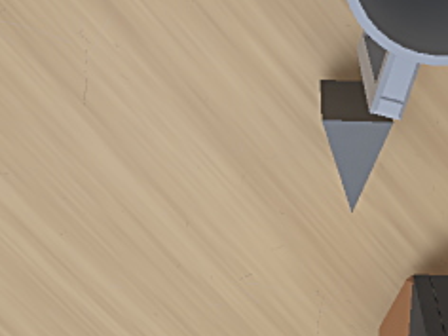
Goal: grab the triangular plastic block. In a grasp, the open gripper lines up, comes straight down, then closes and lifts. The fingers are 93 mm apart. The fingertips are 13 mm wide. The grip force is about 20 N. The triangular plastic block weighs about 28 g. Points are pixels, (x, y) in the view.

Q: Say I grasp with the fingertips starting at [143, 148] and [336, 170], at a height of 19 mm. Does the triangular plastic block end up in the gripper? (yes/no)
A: no
